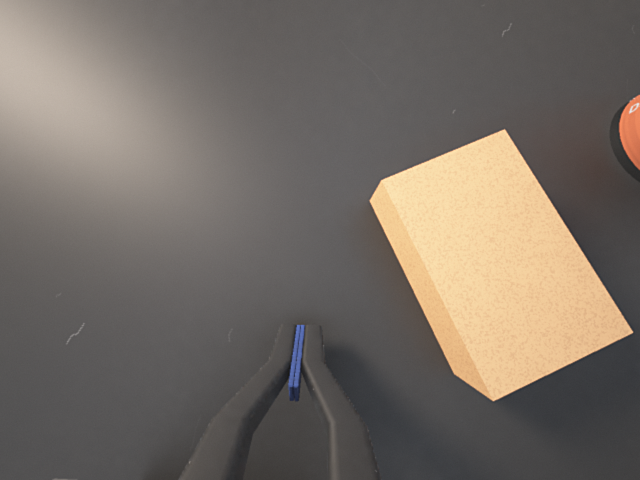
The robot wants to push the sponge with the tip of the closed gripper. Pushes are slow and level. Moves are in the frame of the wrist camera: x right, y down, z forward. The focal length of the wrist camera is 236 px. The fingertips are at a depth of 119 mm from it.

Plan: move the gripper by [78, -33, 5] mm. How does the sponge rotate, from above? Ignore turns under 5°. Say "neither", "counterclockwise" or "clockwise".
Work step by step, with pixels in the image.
The push goes from [301, 331] to [450, 265].
In the image, it goes mostly right.
The center of mass is at [478, 255]. Projected to the push's height, it's at [469, 256].
The push's line passes through the center of mass.
Pushing right, through the center of mass, slides it with almost no turn.
Answer: neither
